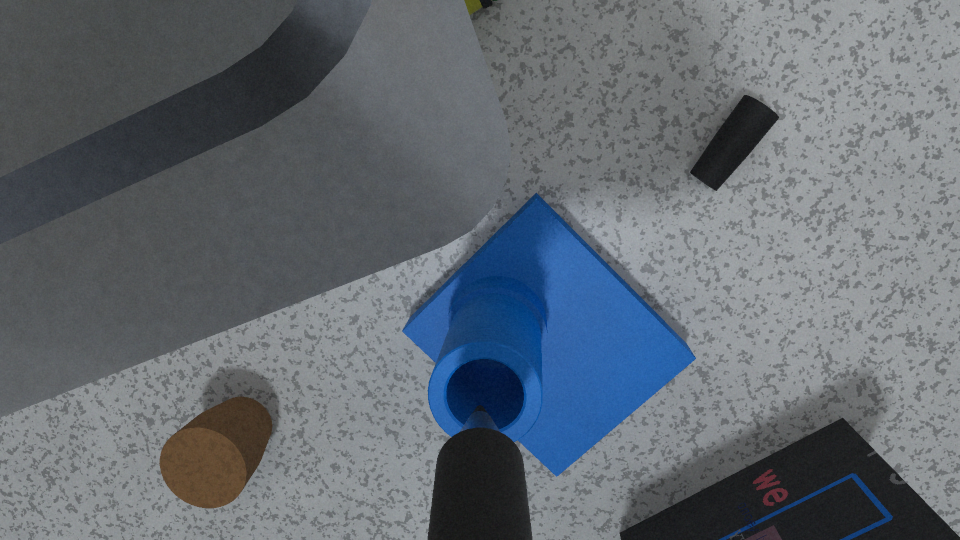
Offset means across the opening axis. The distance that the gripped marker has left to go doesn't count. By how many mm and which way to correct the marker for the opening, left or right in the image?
0.7 mm right

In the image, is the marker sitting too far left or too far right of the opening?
Left

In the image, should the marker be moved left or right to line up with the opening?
Right

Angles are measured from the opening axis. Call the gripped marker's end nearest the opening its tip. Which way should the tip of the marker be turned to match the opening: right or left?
Right

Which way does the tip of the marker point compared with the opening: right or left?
Left

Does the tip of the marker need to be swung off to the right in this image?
Yes.
